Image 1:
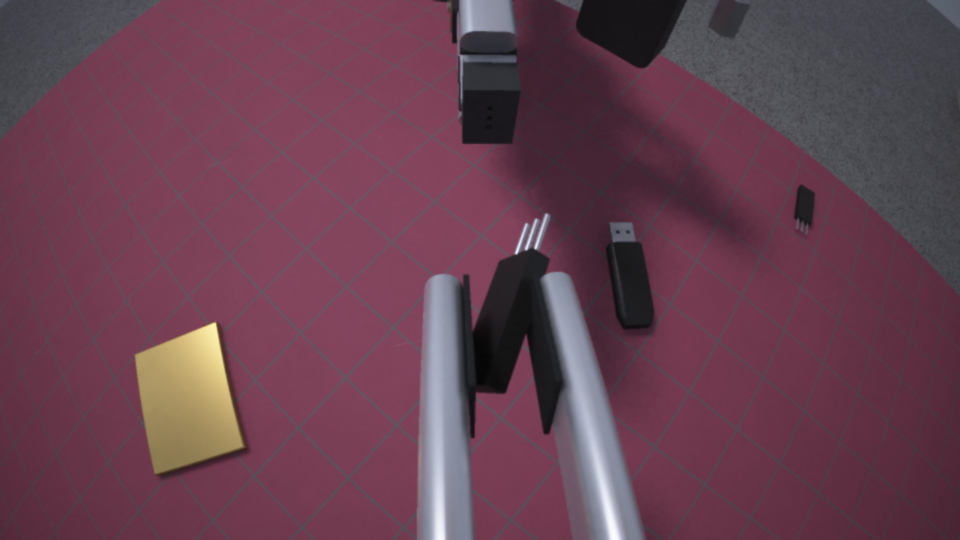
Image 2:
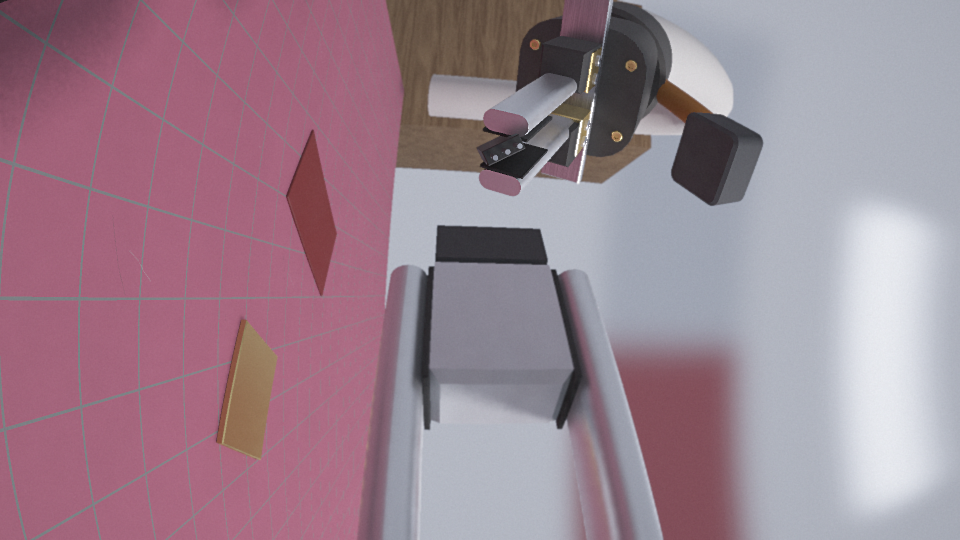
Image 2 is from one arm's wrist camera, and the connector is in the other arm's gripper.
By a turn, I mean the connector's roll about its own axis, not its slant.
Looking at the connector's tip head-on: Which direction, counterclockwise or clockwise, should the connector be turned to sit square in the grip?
clockwise
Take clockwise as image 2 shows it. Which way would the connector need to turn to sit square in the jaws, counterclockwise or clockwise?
clockwise
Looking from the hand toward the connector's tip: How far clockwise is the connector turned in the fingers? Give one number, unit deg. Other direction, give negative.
29
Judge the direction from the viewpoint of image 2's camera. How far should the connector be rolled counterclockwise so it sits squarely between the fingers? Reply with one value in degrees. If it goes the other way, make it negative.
-29
